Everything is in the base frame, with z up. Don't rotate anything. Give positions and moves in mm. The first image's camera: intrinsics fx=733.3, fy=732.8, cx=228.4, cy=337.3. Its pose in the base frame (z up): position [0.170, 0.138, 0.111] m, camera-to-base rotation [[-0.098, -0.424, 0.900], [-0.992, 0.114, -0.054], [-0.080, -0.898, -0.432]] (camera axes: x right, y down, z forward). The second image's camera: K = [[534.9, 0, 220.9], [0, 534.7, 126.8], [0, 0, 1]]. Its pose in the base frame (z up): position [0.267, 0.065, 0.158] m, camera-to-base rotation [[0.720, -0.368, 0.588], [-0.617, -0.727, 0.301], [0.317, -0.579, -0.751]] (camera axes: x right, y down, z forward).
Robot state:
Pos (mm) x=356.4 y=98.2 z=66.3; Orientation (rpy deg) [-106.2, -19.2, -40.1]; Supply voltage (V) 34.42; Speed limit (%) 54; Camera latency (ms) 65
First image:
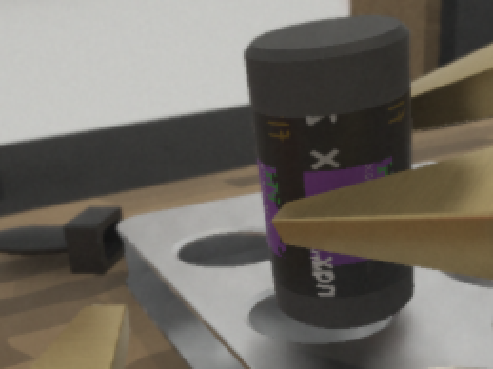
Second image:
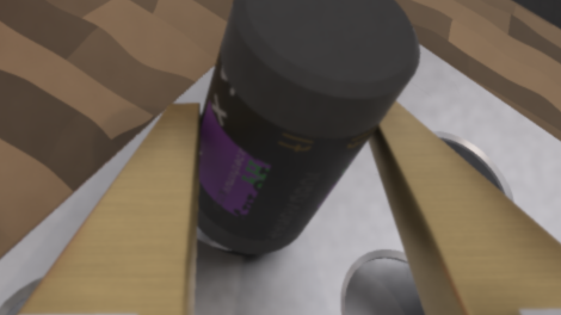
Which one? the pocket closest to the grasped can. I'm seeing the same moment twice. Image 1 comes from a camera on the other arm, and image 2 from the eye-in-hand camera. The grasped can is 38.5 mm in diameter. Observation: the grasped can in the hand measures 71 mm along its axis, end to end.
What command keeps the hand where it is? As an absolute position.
x=356.4 y=98.2 z=66.3
